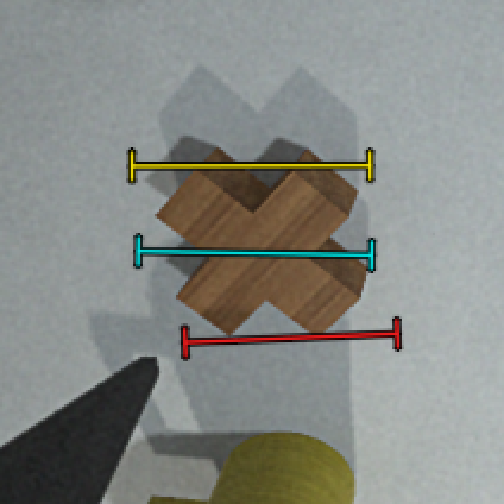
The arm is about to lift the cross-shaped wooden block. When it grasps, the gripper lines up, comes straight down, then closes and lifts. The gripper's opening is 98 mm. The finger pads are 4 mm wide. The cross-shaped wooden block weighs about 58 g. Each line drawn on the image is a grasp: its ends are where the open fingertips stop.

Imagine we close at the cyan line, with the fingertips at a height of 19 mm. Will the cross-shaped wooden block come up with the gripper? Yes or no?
Yes
